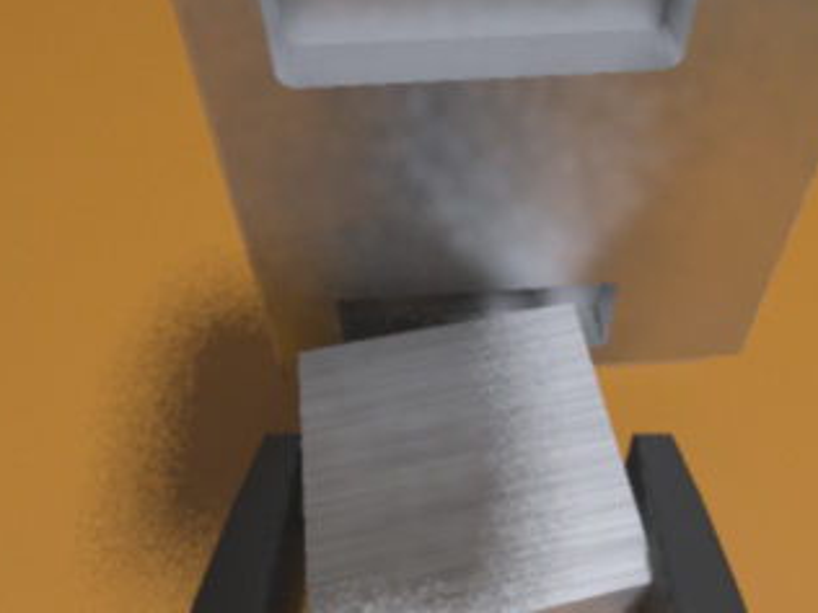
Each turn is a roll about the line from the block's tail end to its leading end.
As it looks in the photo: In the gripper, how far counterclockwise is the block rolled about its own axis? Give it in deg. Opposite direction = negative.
0
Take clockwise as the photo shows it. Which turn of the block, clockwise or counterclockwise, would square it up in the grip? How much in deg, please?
0°
